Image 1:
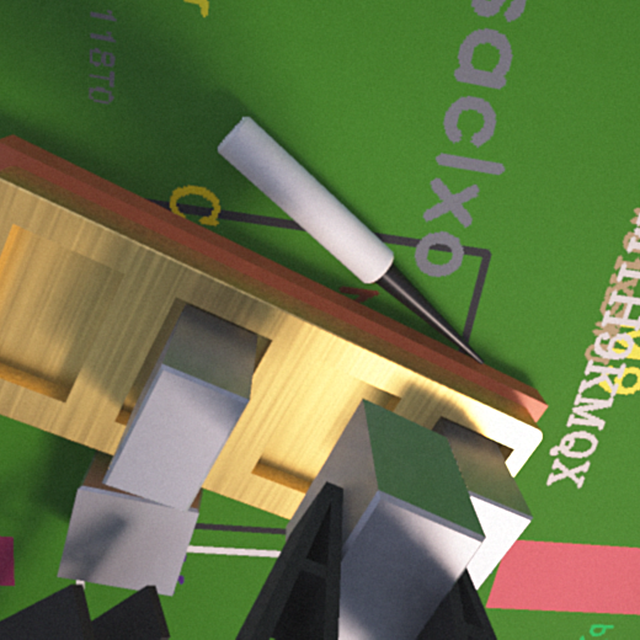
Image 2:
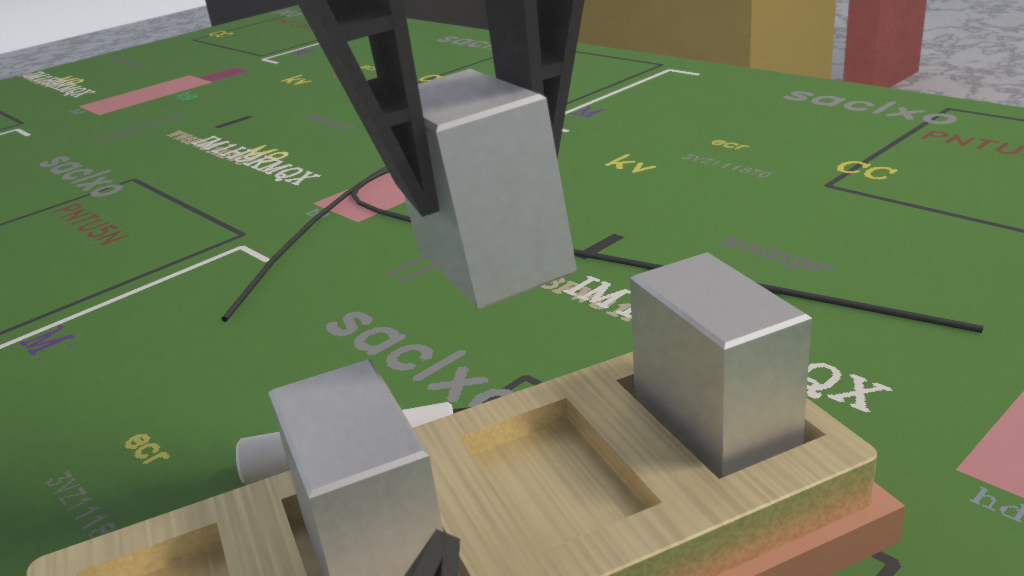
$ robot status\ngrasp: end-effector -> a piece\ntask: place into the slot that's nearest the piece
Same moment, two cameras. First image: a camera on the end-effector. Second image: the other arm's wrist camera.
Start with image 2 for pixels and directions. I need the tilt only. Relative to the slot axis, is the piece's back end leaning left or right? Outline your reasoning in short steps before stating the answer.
Leading end at [493, 263]
30 mm back along its center line: [465, 136]
If it were straight, that would be at [478, 136]
The difference has a component of 12.8 px left
At about 4.76 px/mm, that's 12.8 / 4.76 = 2.7 mm
Its back end leans asin(2.7 / 30) = 5° that way, so its leading end points right
=> left
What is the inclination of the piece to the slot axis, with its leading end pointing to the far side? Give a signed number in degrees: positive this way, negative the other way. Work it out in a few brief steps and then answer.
Leading end at [493, 263]
30 mm back along its center line: [465, 136]
If it were straight, that would be at [478, 136]
The difference has a component of 1.9 px to the far side
At about 1.56 px/mm, that's 1.9 / 1.56 = 1.2 mm
Its back end leans asin(1.2 / 30) = 2° that way, so its leading end points to the near side
=> -2
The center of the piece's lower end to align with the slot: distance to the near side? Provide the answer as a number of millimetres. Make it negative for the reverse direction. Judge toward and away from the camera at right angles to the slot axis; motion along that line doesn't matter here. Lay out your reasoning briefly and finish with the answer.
Image 2: leading end at [493, 263], slot at [554, 467]
Image 1: leading end at [365, 480], slot at [325, 436]
Let g be the gap along the axis, d the offset away from image 2's camera, and s the offset to the right in image 2
s ≈ -8.7 mm
In image 2 it looks 46.0 mm out along the axis: 0.77 g + 0.64 d + 0.02 s = 46.0
In image 1 it looks 11.4 mm out along the axis: 0.56 g - 0.49 d + 0.67 s = 11.4
Solving: g = 45.7 mm, d = 17.1 mm
=> 17.1
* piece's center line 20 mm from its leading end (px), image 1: [372, 532]
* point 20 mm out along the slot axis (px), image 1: [328, 475]
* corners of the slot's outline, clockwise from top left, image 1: [317, 360], [402, 398], [332, 504], [250, 473]
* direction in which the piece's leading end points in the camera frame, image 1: [-0.09, -0.30, 0.95]
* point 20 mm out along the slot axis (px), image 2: [547, 396]
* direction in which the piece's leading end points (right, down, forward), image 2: [0.19, 0.88, 0.44]
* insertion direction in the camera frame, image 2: [0.10, 0.87, 0.48]
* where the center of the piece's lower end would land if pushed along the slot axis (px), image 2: [513, 425]
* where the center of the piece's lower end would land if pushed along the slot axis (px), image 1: [350, 386]
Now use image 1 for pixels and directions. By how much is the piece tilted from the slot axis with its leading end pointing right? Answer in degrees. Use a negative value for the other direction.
1
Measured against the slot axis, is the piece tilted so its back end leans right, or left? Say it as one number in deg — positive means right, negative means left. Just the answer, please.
-1
